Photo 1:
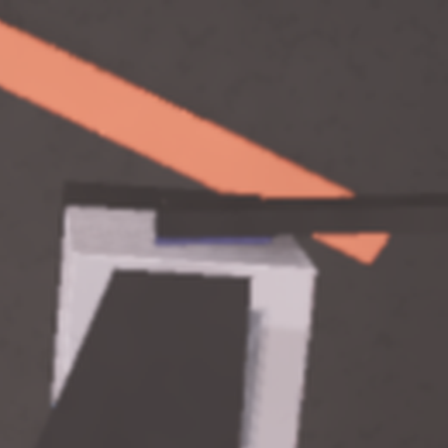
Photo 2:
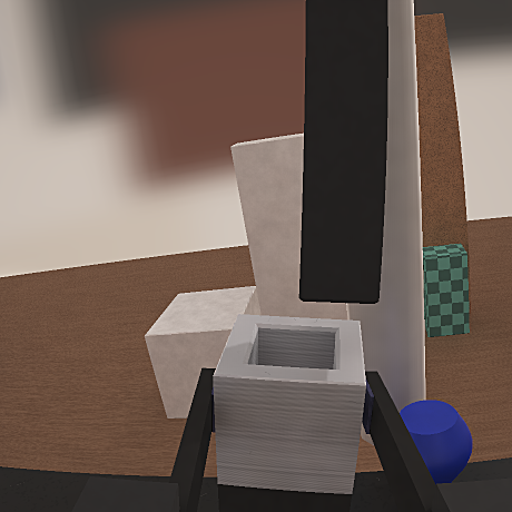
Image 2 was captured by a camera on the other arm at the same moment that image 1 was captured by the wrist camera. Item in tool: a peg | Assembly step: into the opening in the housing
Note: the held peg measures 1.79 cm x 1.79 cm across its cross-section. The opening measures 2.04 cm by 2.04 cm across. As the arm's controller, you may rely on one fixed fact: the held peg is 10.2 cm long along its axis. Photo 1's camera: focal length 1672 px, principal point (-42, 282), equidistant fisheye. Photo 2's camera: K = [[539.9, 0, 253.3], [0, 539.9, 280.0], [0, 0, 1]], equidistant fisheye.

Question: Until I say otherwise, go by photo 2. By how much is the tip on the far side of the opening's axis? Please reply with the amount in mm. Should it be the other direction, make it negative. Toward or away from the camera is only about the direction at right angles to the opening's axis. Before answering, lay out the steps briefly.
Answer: Photo 2: tip at (336, 294), opening at (294, 344)
Photo 1: tip at (179, 337), opening at (184, 379)
Let g be the gap along the axis, d the offset away from photo 2's camera, and s the offset to the right in photo 2
s ≈ 9.6 mm
In photo 2 it looks 12.3 mm out along the axis: 0.89 g + 0.46 d - 0.02 s = 12.3
In photo 1 it looks 1.0 mm across the axis (right is positive): -0.94 d + 0.35 s = 1.0
Solving: g = 12.7 mm, d = 2.5 mm
=> 2.5
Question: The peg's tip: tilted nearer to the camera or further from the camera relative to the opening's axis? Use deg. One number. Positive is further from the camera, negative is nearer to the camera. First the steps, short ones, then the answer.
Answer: If it were straight, the peg would be seen about 68° from end-on
It's seen about 77° from end-on
Its tail end leans 77 - 68 = 9° further from the camera, so its tip points nearer to the camera
=> -9
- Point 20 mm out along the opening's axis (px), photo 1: (198, 426)
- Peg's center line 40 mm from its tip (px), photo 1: (157, 437)
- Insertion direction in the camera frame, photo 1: [0.04, -0.24, 0.97]
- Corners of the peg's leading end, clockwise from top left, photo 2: (303, 285), (366, 288), (374, 304), (302, 301)
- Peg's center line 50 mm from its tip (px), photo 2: (344, 81)
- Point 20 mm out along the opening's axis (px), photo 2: (297, 267)
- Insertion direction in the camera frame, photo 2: [0.00, 0.94, 0.35]
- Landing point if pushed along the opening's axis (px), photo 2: (333, 342)
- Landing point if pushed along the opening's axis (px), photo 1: (171, 311)
